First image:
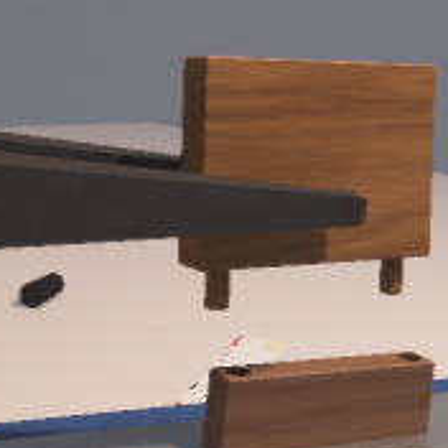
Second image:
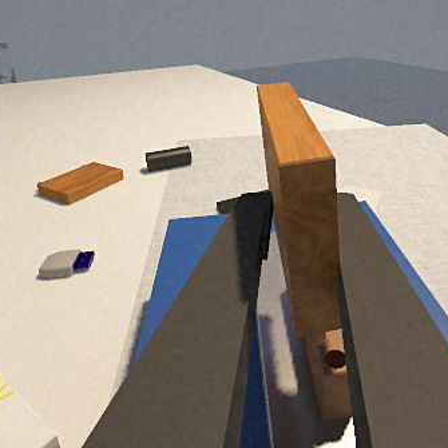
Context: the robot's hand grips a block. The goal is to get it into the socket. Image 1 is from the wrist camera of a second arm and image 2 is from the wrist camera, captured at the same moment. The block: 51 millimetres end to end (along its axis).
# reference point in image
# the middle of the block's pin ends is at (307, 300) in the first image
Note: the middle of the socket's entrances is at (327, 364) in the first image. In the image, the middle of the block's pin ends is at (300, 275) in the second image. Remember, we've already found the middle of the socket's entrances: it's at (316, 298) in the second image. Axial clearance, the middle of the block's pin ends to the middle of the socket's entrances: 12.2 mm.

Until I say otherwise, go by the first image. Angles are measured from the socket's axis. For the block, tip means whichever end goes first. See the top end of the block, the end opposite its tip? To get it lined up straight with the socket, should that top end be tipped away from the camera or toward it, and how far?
Toward the camera, 3 degrees.
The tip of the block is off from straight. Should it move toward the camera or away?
away
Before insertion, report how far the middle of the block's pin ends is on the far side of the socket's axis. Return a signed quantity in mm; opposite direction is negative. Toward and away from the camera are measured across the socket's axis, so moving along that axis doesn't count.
3.3
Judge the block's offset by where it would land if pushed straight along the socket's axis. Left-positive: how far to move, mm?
-5.6 mm
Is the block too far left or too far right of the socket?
left
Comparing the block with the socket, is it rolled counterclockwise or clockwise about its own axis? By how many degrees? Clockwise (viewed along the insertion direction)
Clockwise, 1°
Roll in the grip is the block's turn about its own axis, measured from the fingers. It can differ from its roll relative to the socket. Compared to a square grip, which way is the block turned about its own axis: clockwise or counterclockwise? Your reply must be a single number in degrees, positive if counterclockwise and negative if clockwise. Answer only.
10
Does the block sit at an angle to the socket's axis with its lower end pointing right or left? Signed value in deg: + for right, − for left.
5
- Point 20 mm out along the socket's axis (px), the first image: (337, 271)
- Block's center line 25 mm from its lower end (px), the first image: (311, 184)
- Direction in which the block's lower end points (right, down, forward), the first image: [-0.03, 1.00, 0.00]
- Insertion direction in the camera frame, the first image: [-0.11, 0.99, 0.05]
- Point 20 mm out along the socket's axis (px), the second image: (318, 244)
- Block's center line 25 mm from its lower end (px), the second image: (293, 202)
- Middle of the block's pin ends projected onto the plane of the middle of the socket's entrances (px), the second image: (300, 307)
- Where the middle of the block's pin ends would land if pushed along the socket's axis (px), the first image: (301, 356)
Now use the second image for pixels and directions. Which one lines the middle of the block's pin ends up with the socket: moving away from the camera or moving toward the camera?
Away
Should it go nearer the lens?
No
